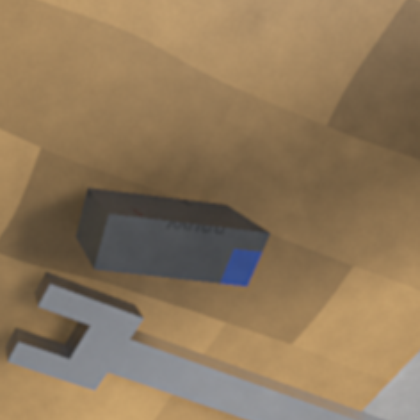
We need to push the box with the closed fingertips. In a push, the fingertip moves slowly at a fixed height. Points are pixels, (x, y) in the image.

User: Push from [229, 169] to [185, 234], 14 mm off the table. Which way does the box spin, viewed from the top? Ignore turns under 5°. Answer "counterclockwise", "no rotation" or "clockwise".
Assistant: clockwise
